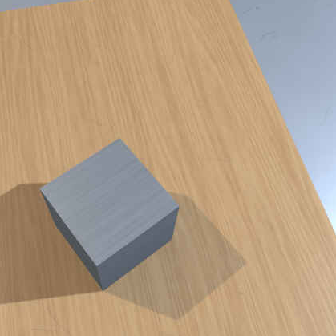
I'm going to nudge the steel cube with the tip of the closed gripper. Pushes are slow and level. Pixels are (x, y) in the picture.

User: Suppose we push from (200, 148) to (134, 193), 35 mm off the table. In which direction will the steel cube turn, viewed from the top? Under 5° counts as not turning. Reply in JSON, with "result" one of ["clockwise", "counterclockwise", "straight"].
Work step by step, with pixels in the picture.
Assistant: In the picture, it goes mostly left.
The center of mass is at (111, 216). Projected to the push's height, it's at (110, 210).
The push's line passes through the center of mass.
Pushing left, through the center of mass, slides it with almost no turn.
Answer: {"result": "straight"}
